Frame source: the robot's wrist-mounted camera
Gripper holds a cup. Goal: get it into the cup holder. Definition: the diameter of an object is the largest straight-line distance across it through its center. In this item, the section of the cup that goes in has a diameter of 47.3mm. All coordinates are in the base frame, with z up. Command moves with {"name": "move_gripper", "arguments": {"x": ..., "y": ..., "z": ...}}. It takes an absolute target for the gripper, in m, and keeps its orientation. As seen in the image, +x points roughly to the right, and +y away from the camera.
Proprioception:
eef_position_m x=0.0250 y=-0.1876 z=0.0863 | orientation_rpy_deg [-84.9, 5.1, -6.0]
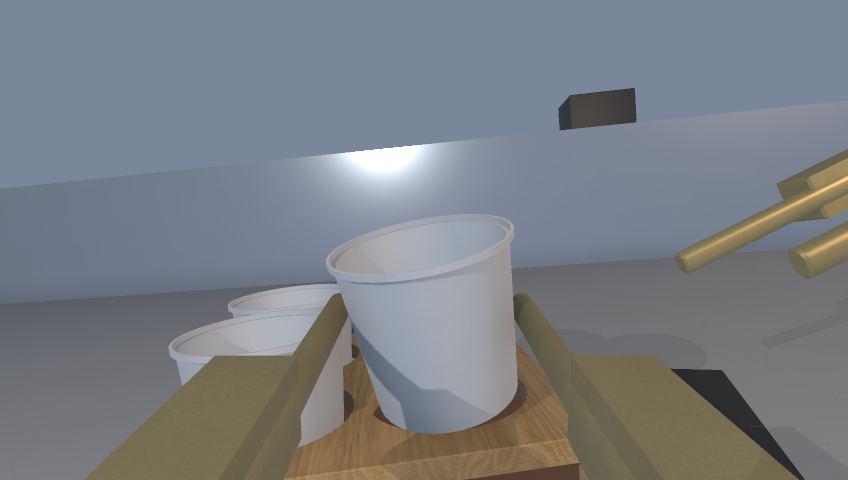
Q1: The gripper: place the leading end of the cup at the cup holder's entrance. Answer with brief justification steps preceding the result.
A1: Now at x=0.0250 y=-0.1876 z=0.0863
Move by x=0.0012 y=0.0136 z=-0.0078
x: 0.0250 + 0.0012 = 0.0262
y: -0.1876 + 0.0136 = -0.1740
z: 0.0863 - 0.0078 = 0.0785
Answer: {"name": "move_gripper", "arguments": {"x": 0.0262, "y": -0.1740, "z": 0.0785}}
